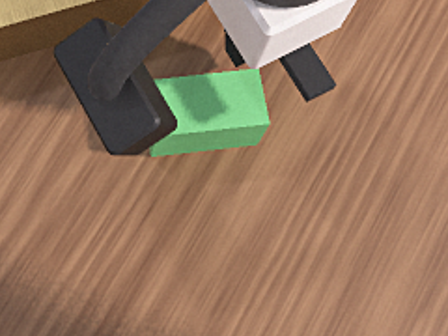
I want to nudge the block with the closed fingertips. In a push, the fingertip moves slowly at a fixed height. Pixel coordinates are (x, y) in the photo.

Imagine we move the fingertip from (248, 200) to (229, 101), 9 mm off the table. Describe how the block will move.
It slides, and turns counterclockwise by about 55° (seen from above).
